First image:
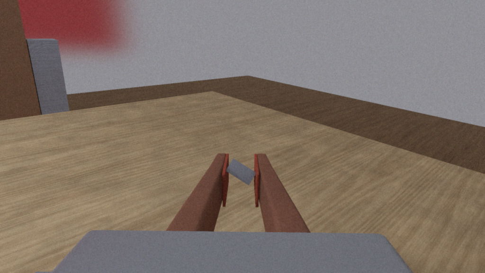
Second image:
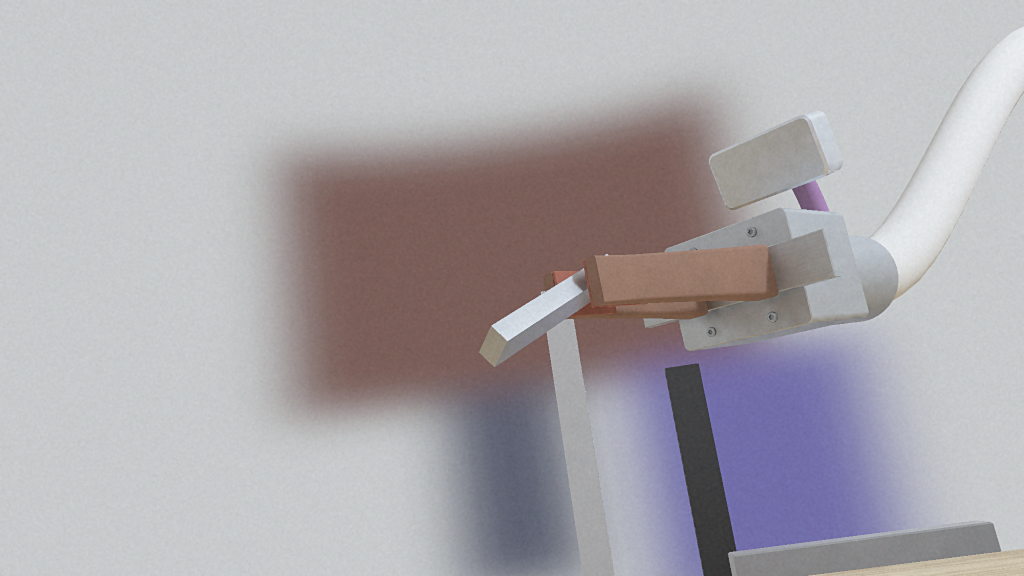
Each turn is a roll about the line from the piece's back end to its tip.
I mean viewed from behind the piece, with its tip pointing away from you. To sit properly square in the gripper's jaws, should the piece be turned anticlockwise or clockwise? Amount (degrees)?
anticlockwise, 31.1°
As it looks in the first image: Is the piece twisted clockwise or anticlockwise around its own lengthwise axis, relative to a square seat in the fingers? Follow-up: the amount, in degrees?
clockwise, 31.1°
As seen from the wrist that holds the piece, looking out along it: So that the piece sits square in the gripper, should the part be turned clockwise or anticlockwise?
anticlockwise
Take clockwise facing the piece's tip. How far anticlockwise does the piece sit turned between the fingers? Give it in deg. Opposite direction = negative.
31.1
